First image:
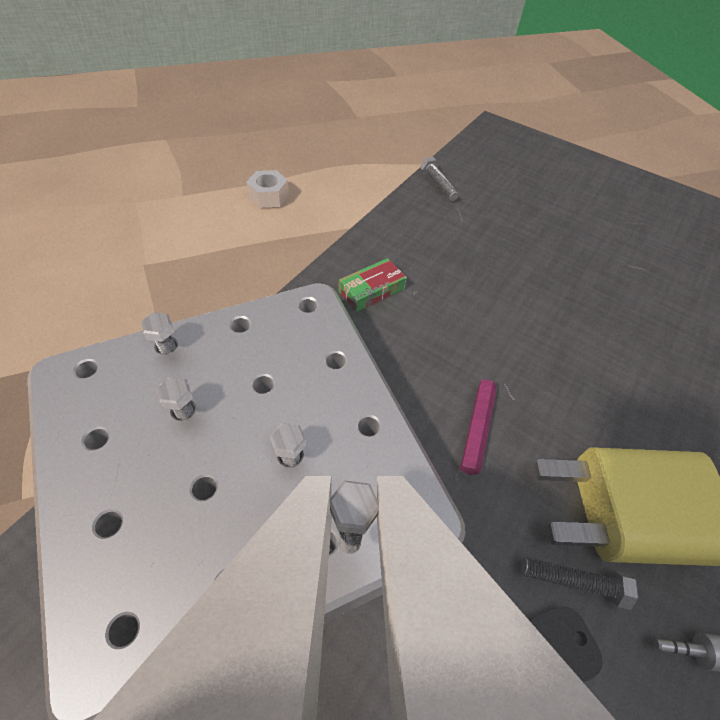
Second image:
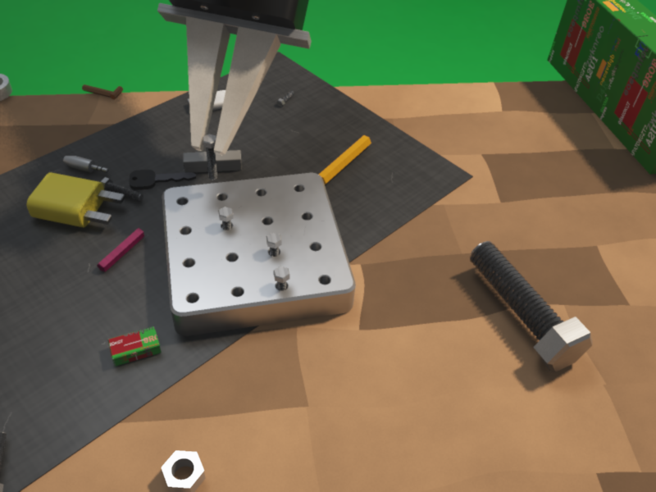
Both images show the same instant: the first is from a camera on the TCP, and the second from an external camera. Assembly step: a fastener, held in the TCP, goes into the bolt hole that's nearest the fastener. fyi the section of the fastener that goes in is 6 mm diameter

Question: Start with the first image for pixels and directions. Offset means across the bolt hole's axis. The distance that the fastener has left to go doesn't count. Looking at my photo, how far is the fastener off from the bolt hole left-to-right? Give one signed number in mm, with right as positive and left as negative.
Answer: +6.8 mm

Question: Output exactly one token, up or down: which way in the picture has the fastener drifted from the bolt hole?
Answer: down

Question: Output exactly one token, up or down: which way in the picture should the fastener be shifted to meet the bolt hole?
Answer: up
